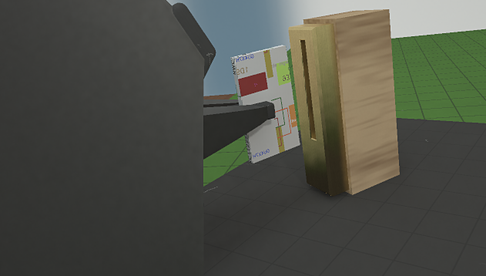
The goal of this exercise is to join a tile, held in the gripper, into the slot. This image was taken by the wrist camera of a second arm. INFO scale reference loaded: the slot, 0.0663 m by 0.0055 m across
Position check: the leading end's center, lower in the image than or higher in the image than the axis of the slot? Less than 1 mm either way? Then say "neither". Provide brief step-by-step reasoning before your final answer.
Leading end at x=291, y=96, slot at x=307, y=91
Gap along the axis ≈ 13.4 mm
Pushed straight in, it lands at x=308, y=91
Its miss has a component of 0.5 px down in the image
Scale that way ≈ 1.54 px/mm
Offset = 0.5 / 1.54 = 0.3 mm
Answer: neither
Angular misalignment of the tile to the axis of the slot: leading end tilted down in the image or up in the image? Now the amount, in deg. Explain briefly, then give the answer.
Leading end at x=291, y=96
10 mm back along its center line: x=278, y=100
If it were straight, that would be at x=277, y=99
The difference has a component of 0.6 px down in the image
At about 1.6 px/mm, that's 0.6 / 1.6 = 0.4 mm
Its rear end leans asin(0.4 / 10) = 2° that way, so its leading end points up in the image
Answer: 2° up
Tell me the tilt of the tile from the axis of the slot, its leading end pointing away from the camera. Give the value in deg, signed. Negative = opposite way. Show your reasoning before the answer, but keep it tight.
If it were straight, the tile would be seen about 59° from end-on
It's seen about 57° from end-on
Its rear end leans 59 - 57 = 2° towards the camera, so its leading end points away from the camera
Answer: 2
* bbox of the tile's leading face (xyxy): [281, 45, 300, 144]
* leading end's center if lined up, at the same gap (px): x=290, y=95
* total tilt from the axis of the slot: 4°
